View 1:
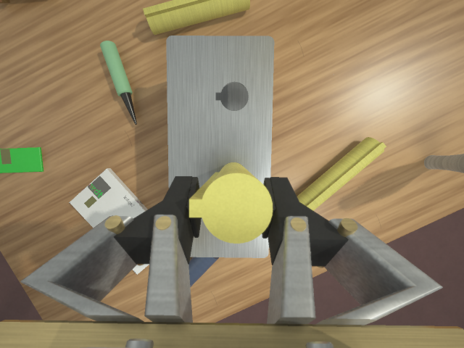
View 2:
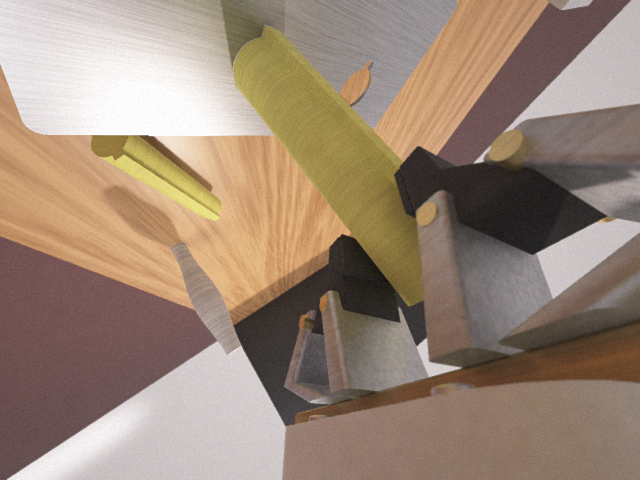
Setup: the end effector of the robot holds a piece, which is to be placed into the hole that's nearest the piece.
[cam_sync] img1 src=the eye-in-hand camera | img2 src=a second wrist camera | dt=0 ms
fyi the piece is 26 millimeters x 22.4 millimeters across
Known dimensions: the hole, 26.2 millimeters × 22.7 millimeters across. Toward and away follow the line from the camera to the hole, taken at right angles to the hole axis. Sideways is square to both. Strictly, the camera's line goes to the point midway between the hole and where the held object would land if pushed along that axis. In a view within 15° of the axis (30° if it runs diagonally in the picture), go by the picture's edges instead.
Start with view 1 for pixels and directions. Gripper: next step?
It's lined up and straight, so slide it straight in.
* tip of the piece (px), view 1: (233, 175)
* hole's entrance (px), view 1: (233, 176)
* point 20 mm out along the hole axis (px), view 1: (233, 178)
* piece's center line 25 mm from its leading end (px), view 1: (233, 179)
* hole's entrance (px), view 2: (259, 69)
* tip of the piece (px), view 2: (259, 70)
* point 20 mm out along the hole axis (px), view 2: (286, 102)
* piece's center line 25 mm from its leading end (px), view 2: (294, 110)
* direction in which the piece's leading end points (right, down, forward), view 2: [-0.57, -0.78, 0.27]
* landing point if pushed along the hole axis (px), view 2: (259, 69)
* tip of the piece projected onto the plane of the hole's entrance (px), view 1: (233, 175)
